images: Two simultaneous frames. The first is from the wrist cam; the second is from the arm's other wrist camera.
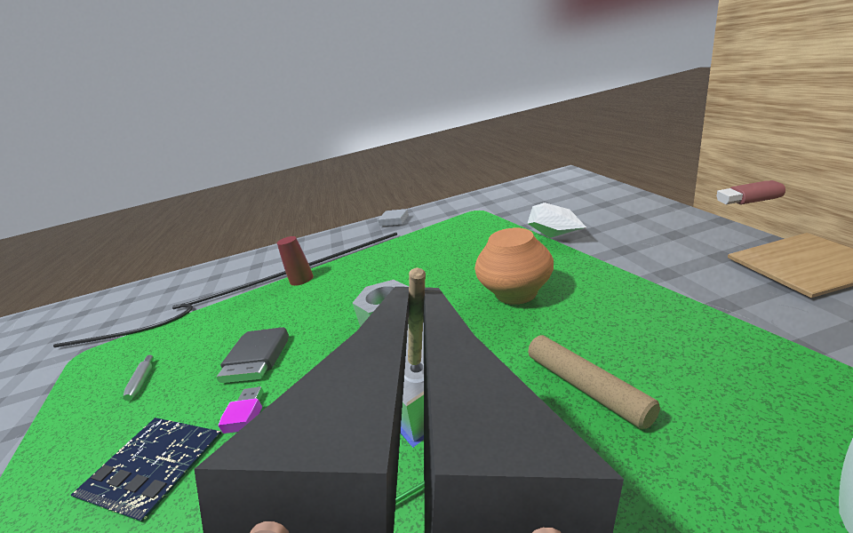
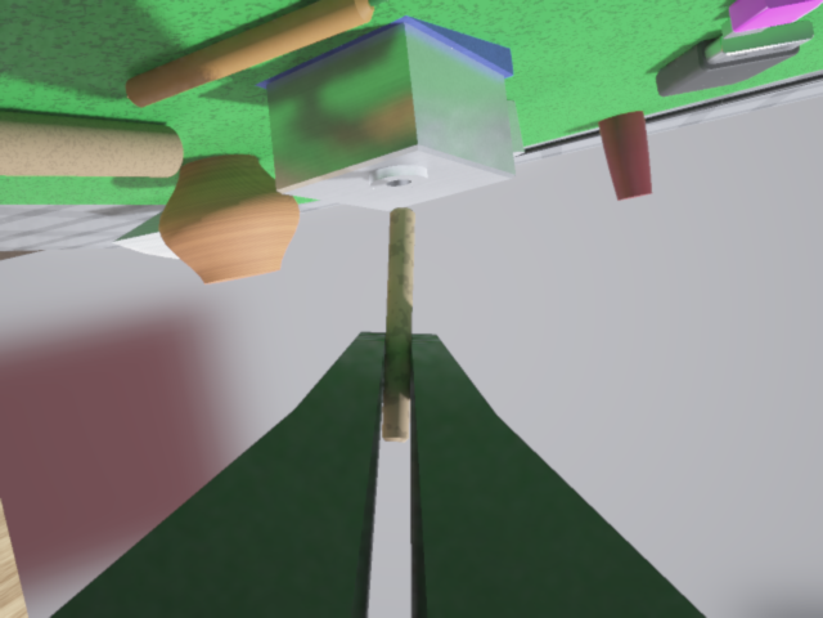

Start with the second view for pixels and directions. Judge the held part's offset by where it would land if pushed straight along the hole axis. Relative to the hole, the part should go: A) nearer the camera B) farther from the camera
B

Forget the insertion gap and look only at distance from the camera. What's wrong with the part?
Too close to the camera.

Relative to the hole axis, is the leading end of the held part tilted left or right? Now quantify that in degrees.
right, 8°

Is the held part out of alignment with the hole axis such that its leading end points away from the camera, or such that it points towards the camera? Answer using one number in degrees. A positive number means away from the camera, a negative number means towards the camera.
+7

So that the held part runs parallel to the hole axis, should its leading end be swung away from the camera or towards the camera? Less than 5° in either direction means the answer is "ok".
towards
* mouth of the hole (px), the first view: [416, 367]
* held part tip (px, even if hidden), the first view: [414, 360]
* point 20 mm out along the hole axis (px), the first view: [411, 338]
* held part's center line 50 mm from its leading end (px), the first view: [417, 285]
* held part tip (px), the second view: [402, 209]
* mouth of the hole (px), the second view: [398, 183]
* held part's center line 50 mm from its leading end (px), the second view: [396, 411]
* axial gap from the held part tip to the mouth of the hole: 7.5 mm
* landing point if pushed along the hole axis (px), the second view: [399, 180]
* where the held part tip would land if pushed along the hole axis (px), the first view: [416, 371]

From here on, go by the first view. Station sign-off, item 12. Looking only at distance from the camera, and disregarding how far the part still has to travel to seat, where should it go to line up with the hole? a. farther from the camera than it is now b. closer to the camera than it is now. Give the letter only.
a

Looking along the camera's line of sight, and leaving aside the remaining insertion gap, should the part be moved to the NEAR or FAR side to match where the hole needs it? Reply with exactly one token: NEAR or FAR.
FAR
